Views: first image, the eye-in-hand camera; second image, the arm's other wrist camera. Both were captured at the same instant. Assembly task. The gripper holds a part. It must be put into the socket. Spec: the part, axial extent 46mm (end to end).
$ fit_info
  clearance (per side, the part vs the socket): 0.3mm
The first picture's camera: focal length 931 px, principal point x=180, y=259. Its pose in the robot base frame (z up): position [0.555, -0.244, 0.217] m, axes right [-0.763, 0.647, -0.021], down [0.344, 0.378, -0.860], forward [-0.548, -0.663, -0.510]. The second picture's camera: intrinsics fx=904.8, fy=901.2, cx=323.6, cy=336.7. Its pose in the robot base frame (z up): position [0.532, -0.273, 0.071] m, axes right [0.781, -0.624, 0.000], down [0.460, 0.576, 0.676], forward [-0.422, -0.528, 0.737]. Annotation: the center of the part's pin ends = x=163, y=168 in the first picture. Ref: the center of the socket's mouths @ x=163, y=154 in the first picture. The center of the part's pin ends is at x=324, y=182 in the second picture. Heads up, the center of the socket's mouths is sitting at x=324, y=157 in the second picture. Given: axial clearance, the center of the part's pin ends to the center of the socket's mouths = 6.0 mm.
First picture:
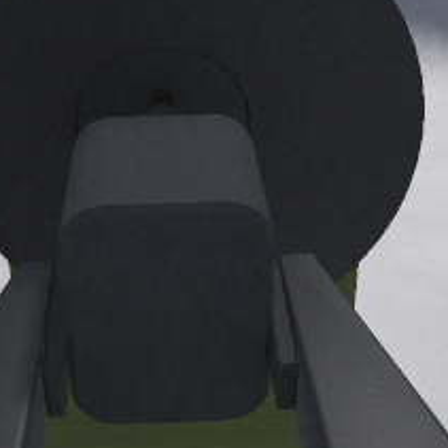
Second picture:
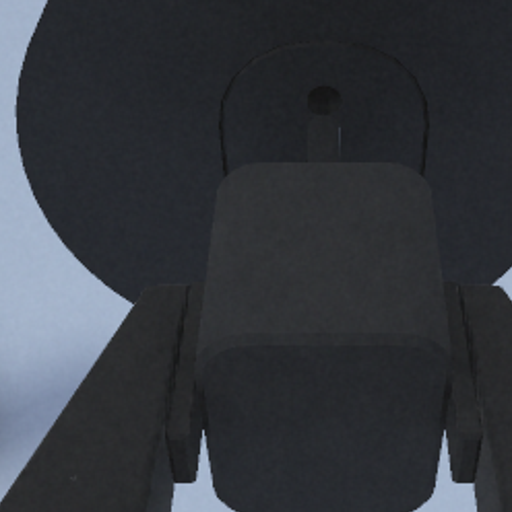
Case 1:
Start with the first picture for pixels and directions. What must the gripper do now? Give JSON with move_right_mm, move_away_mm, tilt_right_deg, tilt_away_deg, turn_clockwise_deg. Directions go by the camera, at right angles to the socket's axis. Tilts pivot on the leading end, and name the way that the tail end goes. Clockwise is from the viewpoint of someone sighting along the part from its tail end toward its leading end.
{"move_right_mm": 0.0, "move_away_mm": 0.0, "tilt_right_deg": 0, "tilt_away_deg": 0, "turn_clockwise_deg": 0}
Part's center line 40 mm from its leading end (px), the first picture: x=168, y=300
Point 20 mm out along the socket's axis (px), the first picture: x=165, y=207
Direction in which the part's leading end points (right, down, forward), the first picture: [-0.03, -0.51, 0.86]
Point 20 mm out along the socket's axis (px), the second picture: x=324, y=247
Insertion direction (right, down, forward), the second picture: [0.00, -0.74, 0.68]
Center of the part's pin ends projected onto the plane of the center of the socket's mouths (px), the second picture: x=324, y=157
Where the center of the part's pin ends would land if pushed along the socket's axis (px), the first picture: x=163, y=154
